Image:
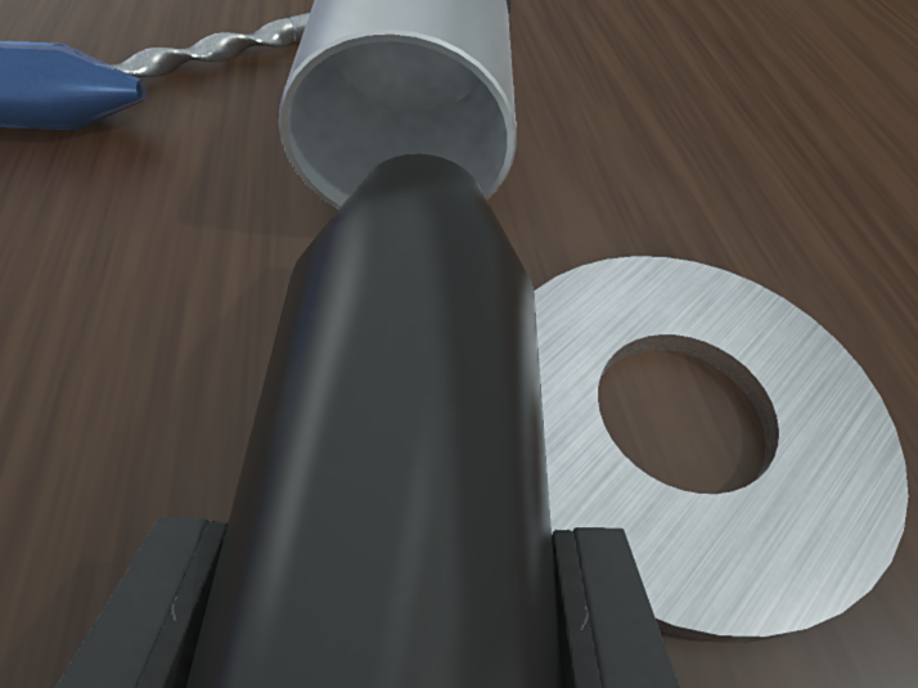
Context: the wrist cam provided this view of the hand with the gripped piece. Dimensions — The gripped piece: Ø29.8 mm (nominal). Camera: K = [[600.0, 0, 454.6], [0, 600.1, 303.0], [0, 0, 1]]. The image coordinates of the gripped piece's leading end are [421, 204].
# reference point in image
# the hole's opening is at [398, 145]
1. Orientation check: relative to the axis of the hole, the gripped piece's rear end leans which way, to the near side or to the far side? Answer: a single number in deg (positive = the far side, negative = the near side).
0
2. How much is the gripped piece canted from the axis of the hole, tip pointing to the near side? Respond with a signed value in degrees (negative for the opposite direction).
0
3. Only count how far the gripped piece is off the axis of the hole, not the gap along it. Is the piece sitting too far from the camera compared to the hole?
Yes
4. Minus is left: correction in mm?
-4 mm
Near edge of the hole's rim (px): [406, 42]
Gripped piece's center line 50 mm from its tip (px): [388, 584]
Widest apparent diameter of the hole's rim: 221 px
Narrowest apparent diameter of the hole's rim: 179 px
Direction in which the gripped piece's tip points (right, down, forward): [0.03, -0.79, 0.61]
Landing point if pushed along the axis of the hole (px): [424, 162]
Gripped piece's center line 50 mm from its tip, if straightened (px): [392, 584]
